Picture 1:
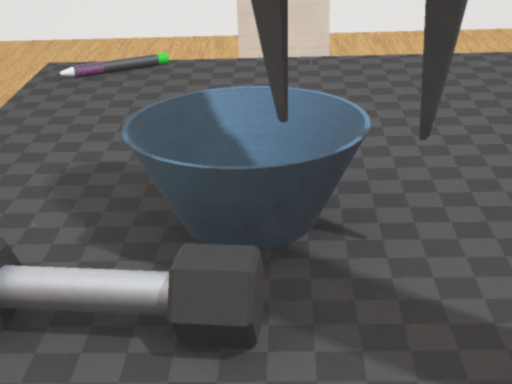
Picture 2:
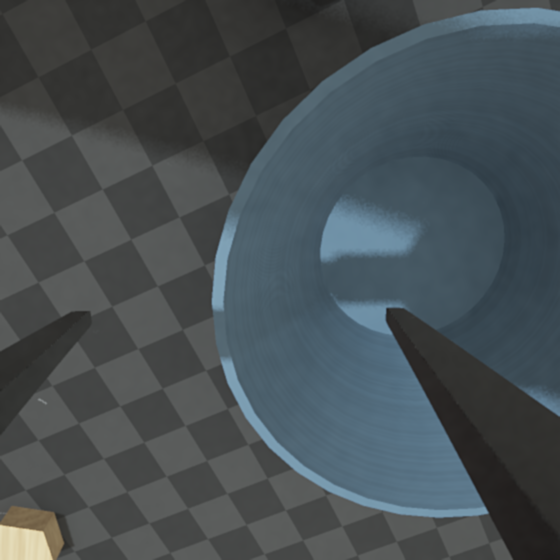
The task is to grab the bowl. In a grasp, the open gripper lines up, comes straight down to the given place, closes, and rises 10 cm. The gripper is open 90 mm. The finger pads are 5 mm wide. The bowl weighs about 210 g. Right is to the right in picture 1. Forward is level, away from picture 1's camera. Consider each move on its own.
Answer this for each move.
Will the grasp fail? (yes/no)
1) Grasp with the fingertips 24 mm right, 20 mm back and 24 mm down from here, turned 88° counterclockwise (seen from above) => yes
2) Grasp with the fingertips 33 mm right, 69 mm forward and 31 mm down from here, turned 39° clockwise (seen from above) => yes
